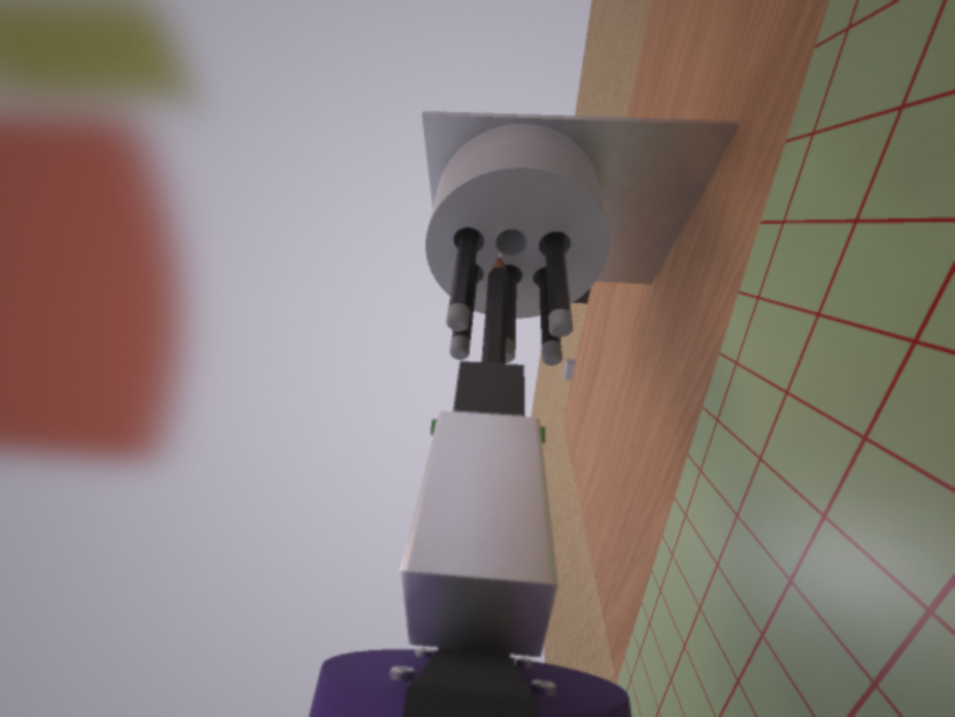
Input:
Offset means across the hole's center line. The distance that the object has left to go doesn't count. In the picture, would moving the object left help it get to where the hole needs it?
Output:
No
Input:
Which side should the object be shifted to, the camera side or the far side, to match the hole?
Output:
The camera side, 2 mm.
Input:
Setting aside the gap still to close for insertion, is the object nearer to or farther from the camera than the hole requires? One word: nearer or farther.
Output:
farther
